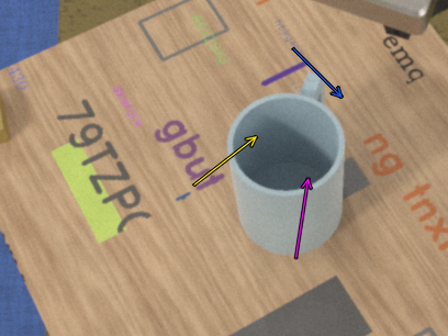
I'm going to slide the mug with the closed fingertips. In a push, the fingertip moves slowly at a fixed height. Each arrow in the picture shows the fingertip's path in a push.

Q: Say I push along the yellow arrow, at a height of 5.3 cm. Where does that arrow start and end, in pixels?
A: From [194, 184] to [255, 137]

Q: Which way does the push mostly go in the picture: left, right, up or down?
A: right

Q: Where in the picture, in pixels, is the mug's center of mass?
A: [291, 173]

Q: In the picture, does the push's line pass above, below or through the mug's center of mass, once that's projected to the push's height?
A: Above it

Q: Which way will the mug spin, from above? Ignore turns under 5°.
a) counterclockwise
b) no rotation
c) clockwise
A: c
